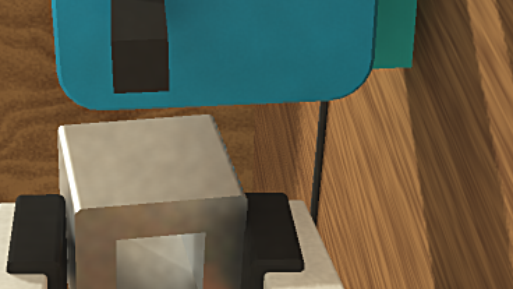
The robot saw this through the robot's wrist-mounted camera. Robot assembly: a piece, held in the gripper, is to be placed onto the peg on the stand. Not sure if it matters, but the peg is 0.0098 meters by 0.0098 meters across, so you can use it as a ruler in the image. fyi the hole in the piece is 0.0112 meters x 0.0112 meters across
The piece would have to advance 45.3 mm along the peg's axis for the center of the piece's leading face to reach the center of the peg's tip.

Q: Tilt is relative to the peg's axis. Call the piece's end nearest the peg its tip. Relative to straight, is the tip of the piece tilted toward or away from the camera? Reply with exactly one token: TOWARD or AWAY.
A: TOWARD
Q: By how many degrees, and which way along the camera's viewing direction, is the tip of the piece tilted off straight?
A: 6° toward the camera
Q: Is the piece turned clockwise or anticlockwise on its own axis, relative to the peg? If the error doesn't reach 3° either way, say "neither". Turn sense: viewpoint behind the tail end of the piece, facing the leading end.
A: neither
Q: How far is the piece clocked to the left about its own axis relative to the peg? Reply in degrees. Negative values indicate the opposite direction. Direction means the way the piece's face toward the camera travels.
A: -2
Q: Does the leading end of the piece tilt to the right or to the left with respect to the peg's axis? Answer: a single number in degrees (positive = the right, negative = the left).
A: -8
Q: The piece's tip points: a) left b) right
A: a
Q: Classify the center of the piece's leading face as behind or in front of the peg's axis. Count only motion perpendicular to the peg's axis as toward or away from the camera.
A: In front
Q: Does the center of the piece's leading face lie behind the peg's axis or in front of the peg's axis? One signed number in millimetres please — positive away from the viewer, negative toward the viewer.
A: -1
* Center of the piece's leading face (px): [135, 184]
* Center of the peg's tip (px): [140, 66]
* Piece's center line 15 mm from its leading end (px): [153, 248]
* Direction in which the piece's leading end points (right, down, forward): [-0.14, -0.58, 0.80]
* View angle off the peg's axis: 23°
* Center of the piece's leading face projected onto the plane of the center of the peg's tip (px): [131, 59]
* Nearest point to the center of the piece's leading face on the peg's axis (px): [146, 193]
